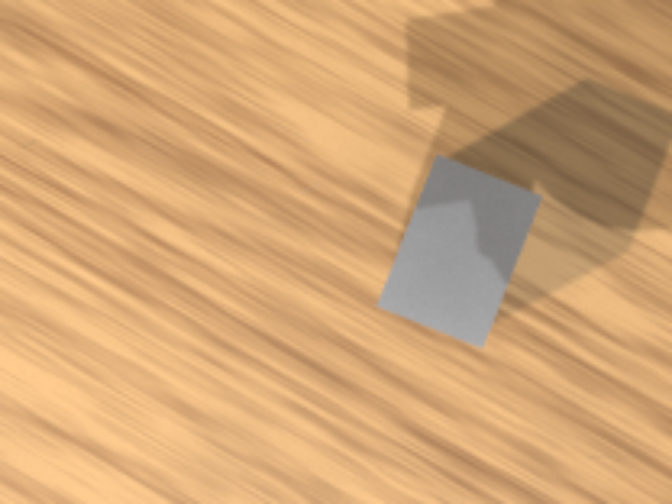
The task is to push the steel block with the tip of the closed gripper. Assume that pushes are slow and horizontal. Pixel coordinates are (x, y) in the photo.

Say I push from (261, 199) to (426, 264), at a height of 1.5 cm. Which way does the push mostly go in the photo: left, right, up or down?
right

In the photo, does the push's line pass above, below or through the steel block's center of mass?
Below it

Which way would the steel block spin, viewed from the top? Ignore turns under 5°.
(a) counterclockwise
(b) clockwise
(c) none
a
